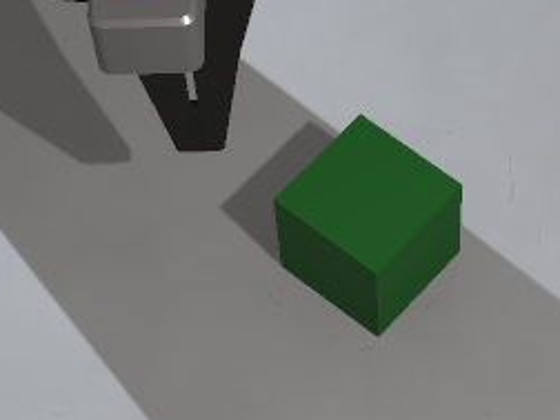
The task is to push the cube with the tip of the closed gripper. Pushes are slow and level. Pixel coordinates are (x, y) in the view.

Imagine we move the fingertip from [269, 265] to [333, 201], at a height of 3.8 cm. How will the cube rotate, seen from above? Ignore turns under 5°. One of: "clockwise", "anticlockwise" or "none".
clockwise
